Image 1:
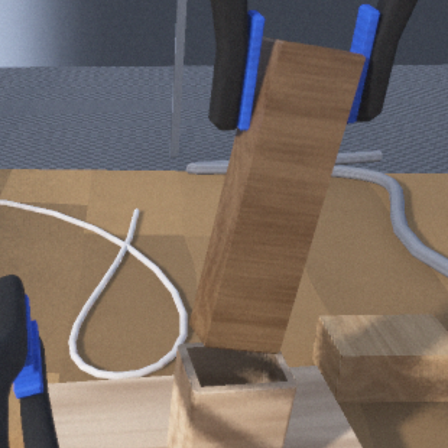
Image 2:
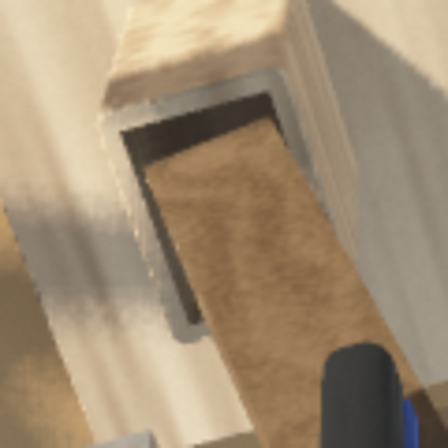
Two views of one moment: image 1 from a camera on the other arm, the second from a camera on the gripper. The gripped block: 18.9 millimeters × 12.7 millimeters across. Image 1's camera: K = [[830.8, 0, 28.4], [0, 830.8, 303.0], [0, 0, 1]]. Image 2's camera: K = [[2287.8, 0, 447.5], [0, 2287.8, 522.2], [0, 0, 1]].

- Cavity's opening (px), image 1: (235, 363)
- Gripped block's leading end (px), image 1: (232, 340)
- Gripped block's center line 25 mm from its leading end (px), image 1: (258, 244)
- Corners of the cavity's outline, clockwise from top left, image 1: (186, 347), (268, 342), (288, 381), (200, 387)
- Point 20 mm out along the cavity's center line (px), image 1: (246, 298)
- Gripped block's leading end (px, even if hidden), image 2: (235, 221)
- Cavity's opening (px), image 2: (228, 211)
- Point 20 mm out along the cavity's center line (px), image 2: (217, 293)
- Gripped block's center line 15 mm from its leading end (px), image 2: (275, 299)
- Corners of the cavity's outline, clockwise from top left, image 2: (119, 131), (269, 90), (333, 287), (189, 325)
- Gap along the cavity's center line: 6 mm
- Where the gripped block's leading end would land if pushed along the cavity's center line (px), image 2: (238, 196)
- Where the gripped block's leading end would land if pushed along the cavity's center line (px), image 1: (229, 360)
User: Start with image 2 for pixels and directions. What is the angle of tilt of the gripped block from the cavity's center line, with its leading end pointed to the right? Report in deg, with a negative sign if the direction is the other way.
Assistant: -17.2
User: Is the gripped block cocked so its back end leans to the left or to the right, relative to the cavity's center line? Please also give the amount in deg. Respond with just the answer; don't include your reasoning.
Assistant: 17.2 degrees right
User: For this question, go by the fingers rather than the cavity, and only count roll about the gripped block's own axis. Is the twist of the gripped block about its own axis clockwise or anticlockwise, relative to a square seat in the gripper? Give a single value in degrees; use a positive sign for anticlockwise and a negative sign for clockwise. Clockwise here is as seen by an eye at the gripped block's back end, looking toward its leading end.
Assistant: 1.4
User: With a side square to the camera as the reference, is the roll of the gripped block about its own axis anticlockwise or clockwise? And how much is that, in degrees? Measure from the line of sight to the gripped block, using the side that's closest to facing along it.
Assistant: 5.0 degrees clockwise
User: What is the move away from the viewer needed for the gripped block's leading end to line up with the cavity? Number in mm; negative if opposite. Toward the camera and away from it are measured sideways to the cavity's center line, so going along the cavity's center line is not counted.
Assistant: 2
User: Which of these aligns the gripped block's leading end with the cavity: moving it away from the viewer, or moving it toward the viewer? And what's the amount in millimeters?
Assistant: 2 mm away
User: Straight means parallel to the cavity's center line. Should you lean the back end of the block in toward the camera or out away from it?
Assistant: toward
